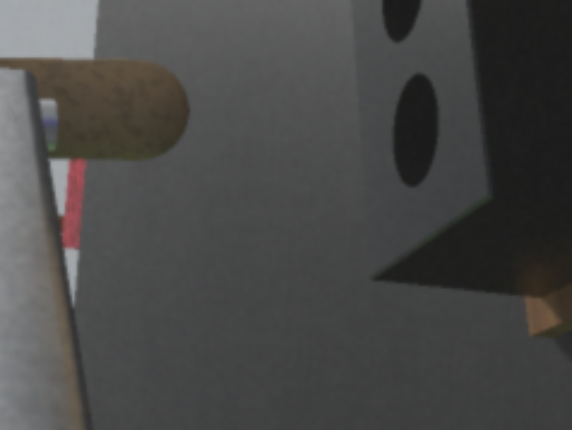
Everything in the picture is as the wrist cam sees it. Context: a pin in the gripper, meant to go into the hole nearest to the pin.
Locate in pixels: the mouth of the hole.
(414, 130)

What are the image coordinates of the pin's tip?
(187, 110)

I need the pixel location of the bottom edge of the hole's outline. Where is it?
(410, 187)

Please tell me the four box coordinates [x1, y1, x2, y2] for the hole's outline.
[392, 73, 438, 187]

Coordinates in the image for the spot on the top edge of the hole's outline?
(419, 73)

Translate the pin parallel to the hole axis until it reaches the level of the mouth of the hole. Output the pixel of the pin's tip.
(416, 134)

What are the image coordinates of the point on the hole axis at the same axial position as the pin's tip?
(186, 106)

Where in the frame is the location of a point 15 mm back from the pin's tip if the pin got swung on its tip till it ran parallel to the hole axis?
(70, 98)

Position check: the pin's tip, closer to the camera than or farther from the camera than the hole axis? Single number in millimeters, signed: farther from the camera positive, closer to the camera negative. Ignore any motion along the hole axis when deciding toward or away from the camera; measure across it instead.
-0.7

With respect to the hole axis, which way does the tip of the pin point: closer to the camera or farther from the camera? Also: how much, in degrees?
farther, 2 degrees

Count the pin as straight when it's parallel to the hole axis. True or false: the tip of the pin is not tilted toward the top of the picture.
False

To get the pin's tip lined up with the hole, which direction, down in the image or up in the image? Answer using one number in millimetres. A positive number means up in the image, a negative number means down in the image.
0.6
